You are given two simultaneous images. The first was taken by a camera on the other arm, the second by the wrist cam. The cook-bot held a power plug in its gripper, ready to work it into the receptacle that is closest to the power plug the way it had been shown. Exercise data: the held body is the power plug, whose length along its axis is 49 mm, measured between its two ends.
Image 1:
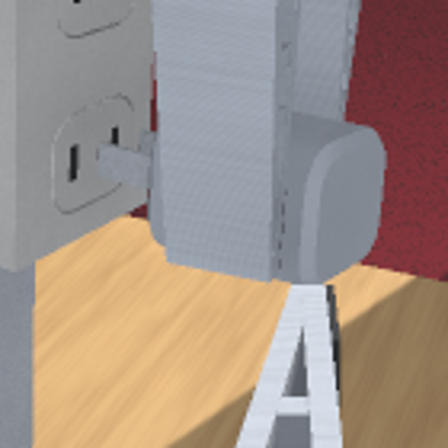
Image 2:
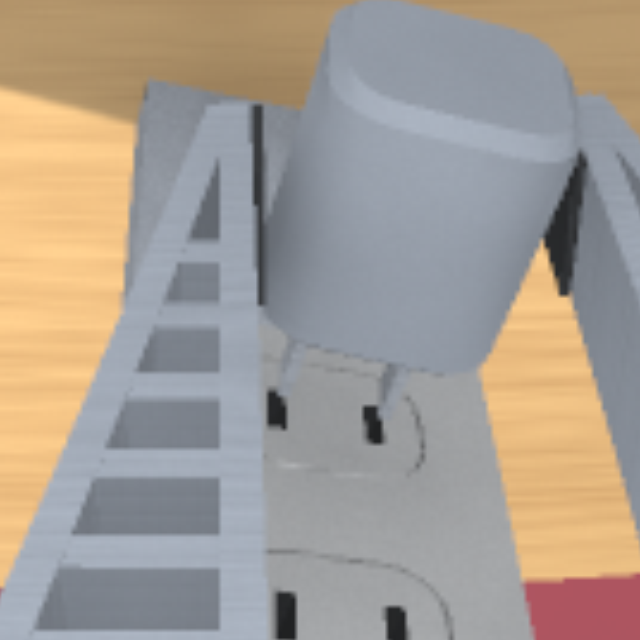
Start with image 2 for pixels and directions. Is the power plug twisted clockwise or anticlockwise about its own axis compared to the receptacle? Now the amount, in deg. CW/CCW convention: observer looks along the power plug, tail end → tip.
5° clockwise

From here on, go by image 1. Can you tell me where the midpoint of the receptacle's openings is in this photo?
(94, 153)

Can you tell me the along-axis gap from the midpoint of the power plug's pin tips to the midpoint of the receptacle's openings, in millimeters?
5.5

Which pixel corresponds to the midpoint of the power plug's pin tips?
(119, 151)

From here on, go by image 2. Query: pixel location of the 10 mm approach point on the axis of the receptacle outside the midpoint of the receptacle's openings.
(348, 357)

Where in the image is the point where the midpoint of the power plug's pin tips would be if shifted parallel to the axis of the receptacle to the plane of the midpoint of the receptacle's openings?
(321, 425)

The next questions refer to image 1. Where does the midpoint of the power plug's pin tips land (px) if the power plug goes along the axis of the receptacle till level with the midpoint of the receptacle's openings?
(96, 144)

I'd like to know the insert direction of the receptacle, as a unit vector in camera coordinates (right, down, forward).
[-0.83, -0.24, 0.51]

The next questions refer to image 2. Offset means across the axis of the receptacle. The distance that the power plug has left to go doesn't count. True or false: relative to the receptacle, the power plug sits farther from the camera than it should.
False

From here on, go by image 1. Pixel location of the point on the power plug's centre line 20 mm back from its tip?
(207, 173)

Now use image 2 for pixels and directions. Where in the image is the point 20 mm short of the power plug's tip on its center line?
(382, 271)

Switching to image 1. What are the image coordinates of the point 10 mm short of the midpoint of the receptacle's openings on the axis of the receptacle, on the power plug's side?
(136, 166)

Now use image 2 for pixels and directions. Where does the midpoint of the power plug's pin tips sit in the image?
(334, 392)

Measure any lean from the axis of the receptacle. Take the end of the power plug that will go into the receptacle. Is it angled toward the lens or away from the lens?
Away from the lens

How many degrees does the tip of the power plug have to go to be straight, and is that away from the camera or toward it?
3°, toward the camera

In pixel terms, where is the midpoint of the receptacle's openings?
(325, 416)

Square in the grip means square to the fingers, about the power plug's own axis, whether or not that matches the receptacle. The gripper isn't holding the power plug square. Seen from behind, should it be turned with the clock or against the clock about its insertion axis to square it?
It should be turned against the clock.

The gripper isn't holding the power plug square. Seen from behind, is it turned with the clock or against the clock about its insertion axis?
It's turned with the clock.

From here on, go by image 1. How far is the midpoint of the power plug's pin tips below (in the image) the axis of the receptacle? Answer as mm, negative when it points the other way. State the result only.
-1.8
